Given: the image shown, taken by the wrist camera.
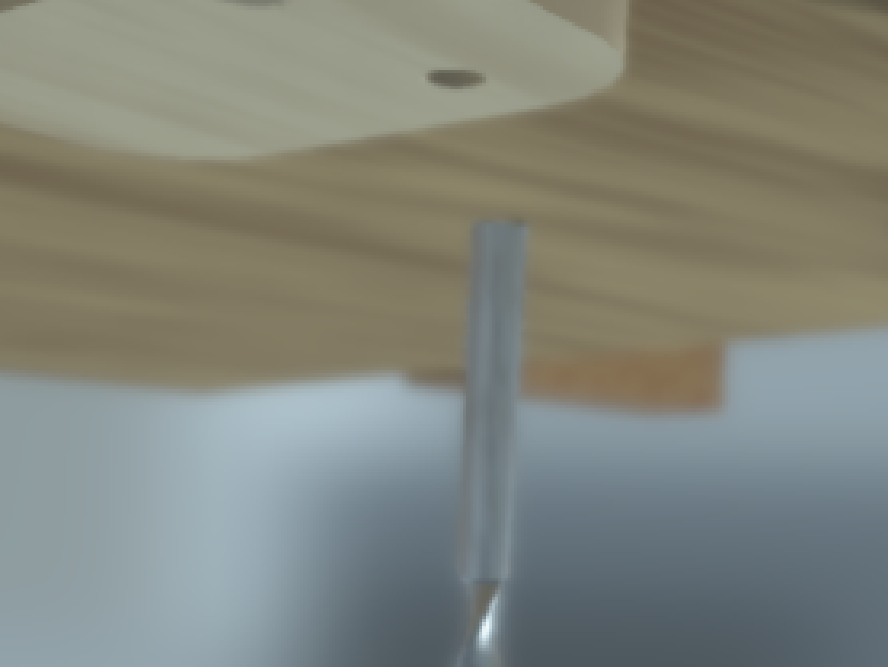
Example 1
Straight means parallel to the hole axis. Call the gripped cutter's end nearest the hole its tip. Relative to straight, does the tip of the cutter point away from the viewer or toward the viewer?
toward
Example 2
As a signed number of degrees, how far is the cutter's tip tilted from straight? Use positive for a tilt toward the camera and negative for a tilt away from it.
+9°
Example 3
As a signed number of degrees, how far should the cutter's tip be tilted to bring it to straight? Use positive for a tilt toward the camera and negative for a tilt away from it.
-9°
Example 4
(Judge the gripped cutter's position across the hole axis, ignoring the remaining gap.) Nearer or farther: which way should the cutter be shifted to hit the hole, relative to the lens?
Farther
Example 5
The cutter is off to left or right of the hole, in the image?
Right
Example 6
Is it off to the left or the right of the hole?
right
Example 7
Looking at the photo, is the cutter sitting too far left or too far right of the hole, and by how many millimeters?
Too far right, 3.2 mm
